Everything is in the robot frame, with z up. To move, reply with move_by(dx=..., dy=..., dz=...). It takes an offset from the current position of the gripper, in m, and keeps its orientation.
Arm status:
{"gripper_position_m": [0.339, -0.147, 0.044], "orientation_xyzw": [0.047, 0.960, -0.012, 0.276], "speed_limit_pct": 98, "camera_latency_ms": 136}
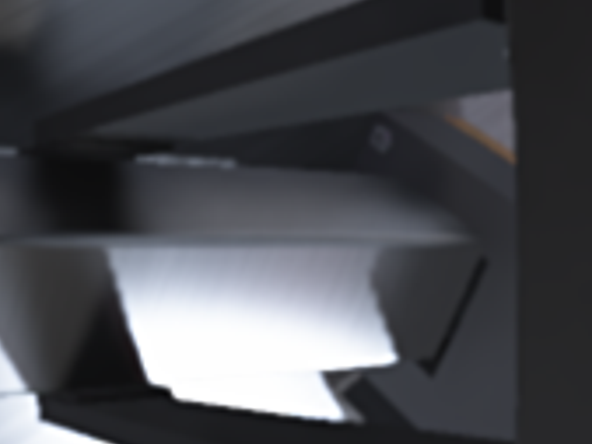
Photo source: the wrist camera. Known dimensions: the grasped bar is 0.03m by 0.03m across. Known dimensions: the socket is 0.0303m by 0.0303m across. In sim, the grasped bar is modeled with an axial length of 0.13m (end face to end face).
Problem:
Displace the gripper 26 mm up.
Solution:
move_by(dx=0.000, dy=0.000, dz=0.026)
